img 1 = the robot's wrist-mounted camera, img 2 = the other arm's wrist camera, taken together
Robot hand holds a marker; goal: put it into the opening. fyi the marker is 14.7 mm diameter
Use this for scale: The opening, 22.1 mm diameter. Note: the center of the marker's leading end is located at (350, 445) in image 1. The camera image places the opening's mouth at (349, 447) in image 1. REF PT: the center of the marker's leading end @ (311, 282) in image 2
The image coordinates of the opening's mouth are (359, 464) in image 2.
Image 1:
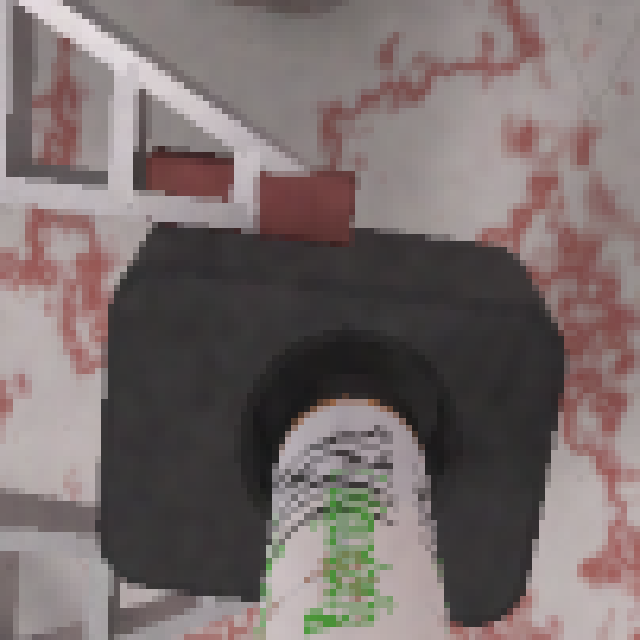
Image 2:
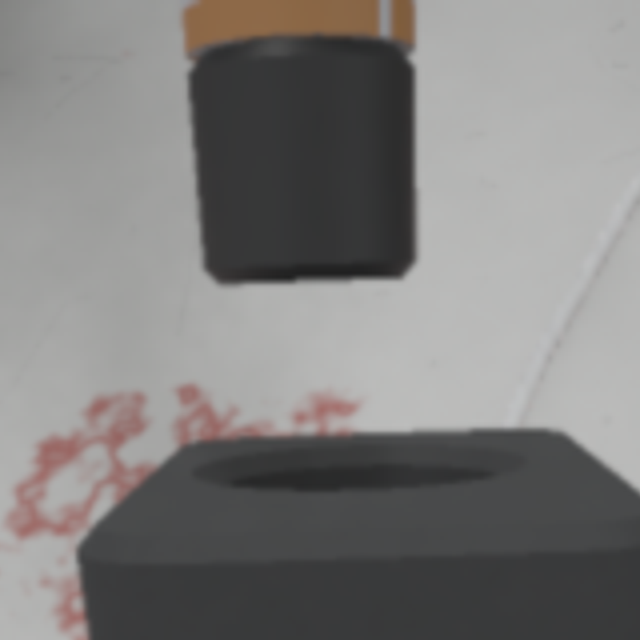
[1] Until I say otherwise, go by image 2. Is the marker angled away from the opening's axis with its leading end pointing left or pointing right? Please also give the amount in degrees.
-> 0.0 degrees

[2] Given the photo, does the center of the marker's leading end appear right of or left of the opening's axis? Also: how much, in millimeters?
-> Left, 3 mm
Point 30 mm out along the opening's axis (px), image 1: (350, 520)
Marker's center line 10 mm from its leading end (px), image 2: (303, 105)
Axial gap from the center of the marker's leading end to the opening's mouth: 12 mm
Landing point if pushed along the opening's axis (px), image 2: (319, 466)
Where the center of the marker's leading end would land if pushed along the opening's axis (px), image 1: (349, 419)
